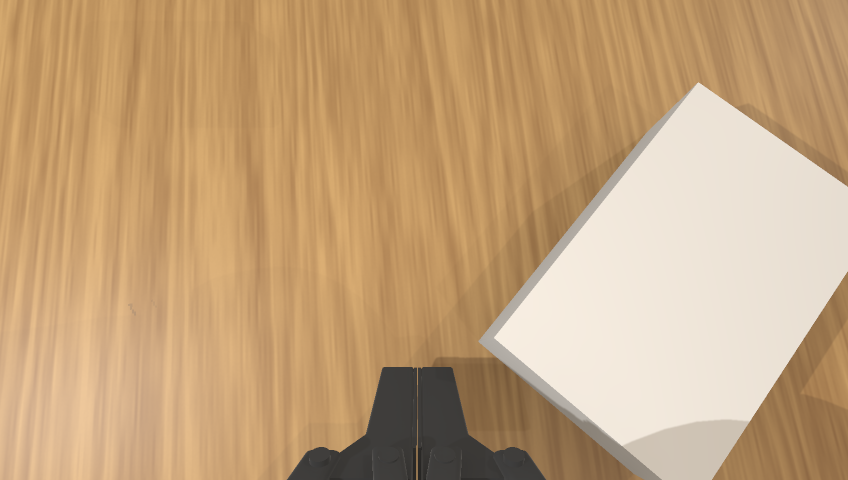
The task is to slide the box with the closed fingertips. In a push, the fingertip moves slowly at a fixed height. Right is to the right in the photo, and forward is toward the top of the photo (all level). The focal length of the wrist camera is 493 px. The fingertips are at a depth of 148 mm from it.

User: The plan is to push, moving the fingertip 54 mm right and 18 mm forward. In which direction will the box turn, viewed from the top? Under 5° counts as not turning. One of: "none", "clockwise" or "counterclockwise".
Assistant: none

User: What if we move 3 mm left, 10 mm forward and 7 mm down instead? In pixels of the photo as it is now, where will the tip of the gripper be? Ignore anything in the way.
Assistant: (407, 358)
